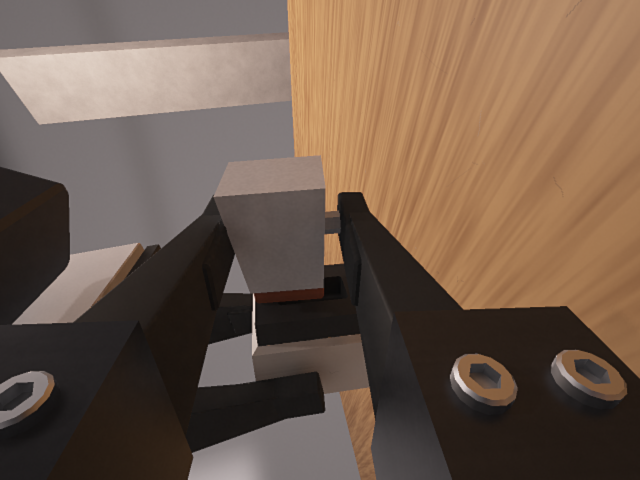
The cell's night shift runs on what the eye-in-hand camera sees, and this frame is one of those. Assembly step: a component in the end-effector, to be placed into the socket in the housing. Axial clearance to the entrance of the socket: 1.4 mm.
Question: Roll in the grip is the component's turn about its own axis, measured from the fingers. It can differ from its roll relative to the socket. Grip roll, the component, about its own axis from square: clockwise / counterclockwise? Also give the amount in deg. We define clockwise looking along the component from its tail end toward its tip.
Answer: counterclockwise, 0.2 degrees
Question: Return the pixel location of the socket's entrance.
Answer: (311, 289)
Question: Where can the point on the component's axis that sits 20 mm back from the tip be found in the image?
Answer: (280, 223)
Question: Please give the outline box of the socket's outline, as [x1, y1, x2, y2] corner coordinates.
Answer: [276, 275, 348, 305]
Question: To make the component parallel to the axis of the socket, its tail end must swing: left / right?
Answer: right
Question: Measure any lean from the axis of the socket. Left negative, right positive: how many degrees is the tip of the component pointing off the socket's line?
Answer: 3.9°
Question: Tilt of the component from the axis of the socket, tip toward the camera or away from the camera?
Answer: away
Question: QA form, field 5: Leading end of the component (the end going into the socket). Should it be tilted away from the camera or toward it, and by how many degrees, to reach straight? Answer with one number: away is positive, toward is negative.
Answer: -4.6°
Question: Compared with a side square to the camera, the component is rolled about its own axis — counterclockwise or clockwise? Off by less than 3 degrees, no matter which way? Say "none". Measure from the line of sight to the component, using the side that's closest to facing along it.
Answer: clockwise
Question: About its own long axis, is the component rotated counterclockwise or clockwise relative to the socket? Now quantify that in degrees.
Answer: clockwise, 6.3 degrees
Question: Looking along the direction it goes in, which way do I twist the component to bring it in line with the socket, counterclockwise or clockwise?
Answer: Twist it 6.3° counterclockwise.
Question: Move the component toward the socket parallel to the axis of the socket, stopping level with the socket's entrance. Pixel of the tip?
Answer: (290, 293)
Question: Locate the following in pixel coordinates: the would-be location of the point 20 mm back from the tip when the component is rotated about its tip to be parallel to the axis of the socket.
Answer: (286, 219)
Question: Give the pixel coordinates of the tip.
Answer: (290, 289)
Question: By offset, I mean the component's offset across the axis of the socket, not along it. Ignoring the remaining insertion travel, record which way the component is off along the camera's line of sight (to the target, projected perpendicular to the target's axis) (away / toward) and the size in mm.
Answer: Toward, 1.0 mm
